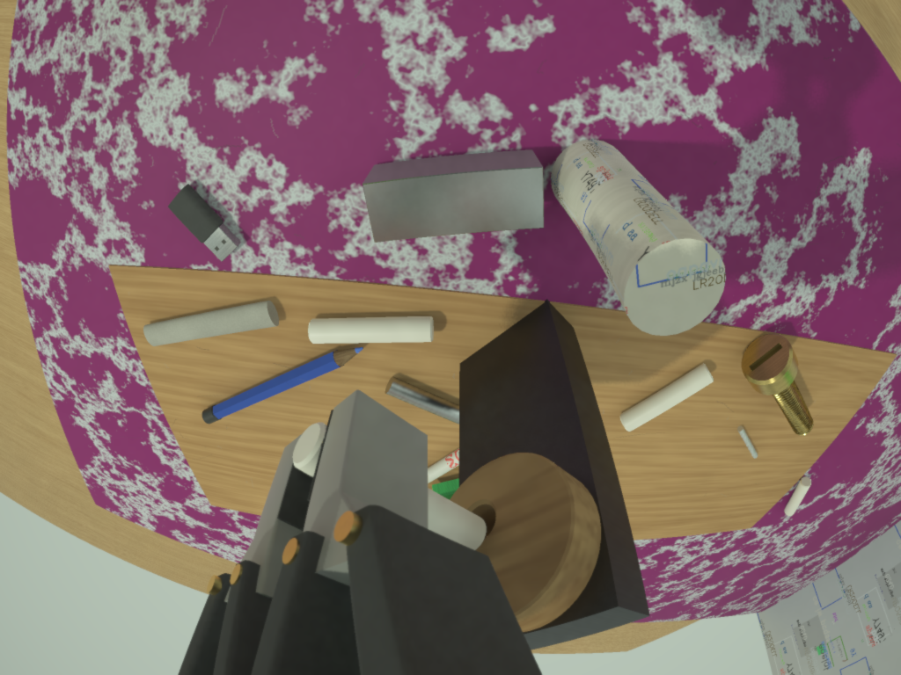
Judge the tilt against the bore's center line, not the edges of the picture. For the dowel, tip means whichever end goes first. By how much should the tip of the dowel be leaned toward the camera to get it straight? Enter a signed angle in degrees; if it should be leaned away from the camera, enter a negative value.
3.7°
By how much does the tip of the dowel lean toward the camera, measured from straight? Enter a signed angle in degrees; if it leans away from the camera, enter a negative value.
-3.7°
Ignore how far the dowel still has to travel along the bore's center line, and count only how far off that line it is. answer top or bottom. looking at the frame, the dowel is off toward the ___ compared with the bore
bottom
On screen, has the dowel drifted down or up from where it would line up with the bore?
Down
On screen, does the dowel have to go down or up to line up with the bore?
Up
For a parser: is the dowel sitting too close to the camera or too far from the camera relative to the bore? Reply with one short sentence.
It is too close to the camera.
